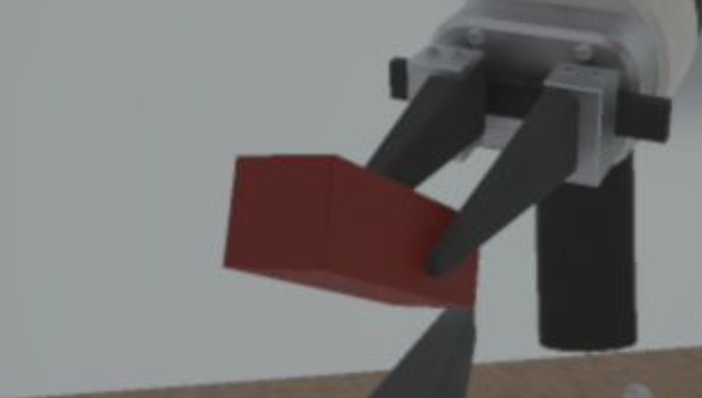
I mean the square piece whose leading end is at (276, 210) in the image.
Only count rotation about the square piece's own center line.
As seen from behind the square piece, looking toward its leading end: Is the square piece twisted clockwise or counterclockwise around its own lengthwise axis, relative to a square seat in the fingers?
clockwise

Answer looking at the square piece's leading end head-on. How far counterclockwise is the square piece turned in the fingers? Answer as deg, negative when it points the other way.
9

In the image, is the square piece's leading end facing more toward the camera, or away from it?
toward

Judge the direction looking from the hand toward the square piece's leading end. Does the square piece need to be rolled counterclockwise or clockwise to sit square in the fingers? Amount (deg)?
9° counterclockwise
